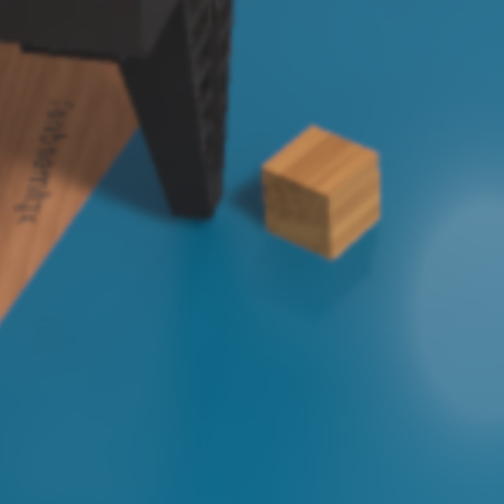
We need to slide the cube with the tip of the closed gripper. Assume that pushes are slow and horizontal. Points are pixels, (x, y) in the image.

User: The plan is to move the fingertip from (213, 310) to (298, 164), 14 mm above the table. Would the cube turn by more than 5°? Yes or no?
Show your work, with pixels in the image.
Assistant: In the image, it goes mostly up.
The center of mass is at (322, 192). Projected to the push's height, it's at (321, 183).
The push's line passes left of the center of mass.
Pushing up, left of the center of mass, turns it clockwise.
Answer: Yes
